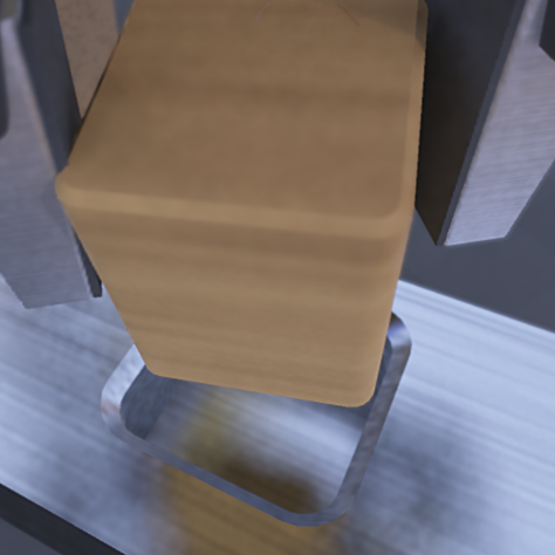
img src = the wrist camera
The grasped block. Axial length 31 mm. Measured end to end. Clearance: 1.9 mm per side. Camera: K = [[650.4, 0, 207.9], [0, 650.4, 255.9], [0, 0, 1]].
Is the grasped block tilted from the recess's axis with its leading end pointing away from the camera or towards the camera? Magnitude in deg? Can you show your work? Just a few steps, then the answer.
Leading end at (271, 292)
30 mm back along its center line: (250, 90)
If it were straight, that would be at (283, 51)
The difference has a component of 34.5 px towards the camera
At about 7.35 px/mm, that's 34.5 / 7.35 = 4.7 mm
Its rear end leans asin(4.7 / 30) = 9° that way, so its leading end points away from the camera
Answer: away, 9°
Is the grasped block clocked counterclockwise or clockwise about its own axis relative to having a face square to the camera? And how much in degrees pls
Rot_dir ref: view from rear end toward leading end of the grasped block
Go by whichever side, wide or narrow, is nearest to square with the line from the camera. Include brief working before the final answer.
Across its leading end, its midline runs from (175, 280) to (373, 306)
Square to the camera, that would run from (172, 302) to (372, 283)
So it's rolled about 15° clockwise
Answer: clockwise, 15°
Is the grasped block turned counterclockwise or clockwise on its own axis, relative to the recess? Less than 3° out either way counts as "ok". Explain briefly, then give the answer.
Across its leading end, its midline runs from (175, 280) to (373, 306)
Matched to the recess, that would run from (184, 260) to (368, 328)
So it's rolled about 14° counterclockwise
Answer: counterclockwise
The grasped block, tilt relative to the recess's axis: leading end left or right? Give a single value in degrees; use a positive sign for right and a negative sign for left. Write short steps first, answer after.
Leading end at (271, 292)
30 mm back along its center line: (250, 90)
If it were straight, that would be at (283, 51)
The difference has a component of 30.6 px left
At about 13.24 px/mm, that's 30.6 / 13.24 = 2.3 mm
Its rear end leans asin(2.3 / 30) = 4° that way, so its leading end points right
Answer: 4
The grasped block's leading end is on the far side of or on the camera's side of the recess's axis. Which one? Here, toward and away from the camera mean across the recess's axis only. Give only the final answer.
far side
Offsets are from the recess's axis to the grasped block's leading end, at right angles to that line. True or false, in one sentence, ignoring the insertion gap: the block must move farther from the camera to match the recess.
False, it must not move farther from the camera.
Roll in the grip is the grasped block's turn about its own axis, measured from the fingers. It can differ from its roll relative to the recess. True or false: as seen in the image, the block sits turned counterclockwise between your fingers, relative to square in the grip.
False
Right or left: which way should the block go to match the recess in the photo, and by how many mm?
Left, 1.0 mm
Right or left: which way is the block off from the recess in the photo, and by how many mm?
Right, 1.0 mm
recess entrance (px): (259, 367)
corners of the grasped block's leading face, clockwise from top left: (197, 203), (382, 222), (363, 404), (150, 369)
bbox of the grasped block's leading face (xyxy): [150, 203, 382, 404]
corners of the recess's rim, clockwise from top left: (212, 255), (404, 325), (325, 521), (103, 412)
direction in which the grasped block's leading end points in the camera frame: [0.13, 0.54, 0.83]
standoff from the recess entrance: 12.4 mm
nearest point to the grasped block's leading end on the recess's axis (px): (262, 306)
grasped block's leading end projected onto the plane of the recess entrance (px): (268, 354)
